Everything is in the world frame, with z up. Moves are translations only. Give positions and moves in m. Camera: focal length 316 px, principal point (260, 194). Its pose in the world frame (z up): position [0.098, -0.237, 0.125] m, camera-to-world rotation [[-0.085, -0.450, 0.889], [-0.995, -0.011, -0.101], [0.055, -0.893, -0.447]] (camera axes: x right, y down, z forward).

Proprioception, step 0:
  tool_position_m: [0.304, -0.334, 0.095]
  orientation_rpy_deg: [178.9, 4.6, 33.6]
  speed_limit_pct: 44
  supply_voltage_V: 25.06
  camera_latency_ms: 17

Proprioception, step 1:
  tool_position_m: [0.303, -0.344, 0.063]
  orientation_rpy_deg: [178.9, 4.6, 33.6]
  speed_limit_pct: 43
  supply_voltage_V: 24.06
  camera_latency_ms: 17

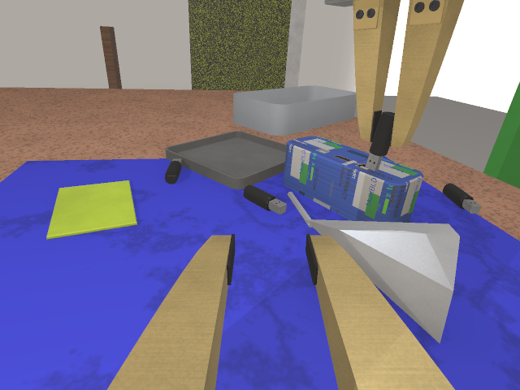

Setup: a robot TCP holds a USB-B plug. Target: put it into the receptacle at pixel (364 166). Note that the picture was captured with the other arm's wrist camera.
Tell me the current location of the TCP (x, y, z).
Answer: [0.303, -0.344, 0.063]
